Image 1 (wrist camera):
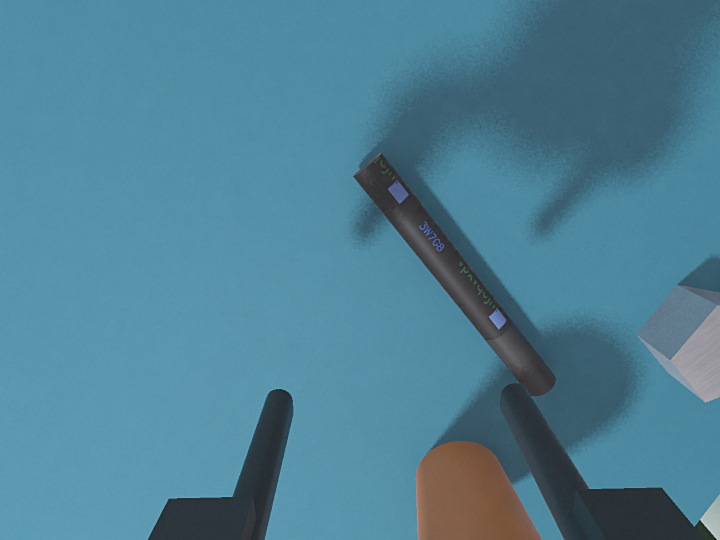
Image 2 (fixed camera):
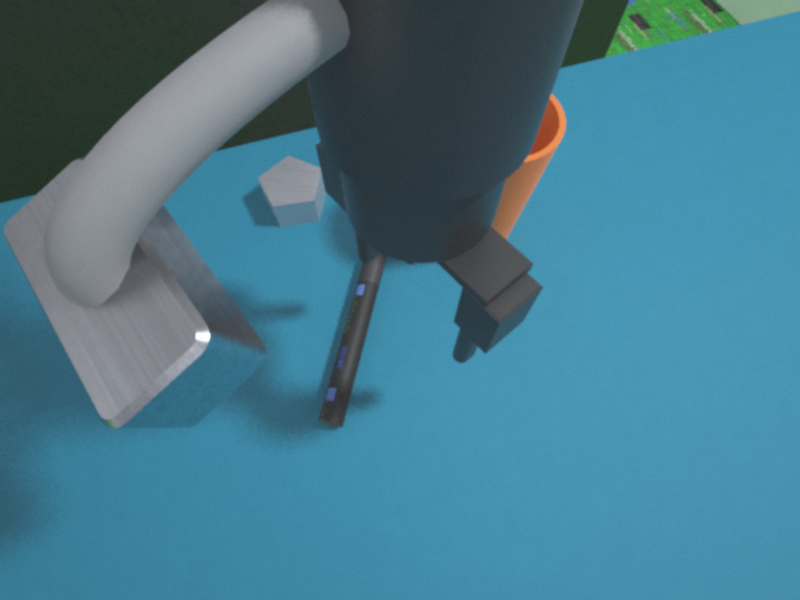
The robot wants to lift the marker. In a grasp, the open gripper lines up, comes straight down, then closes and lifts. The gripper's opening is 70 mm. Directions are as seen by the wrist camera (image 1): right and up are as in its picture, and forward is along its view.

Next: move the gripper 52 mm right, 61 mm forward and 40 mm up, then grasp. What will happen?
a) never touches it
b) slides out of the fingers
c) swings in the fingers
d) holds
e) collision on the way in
d
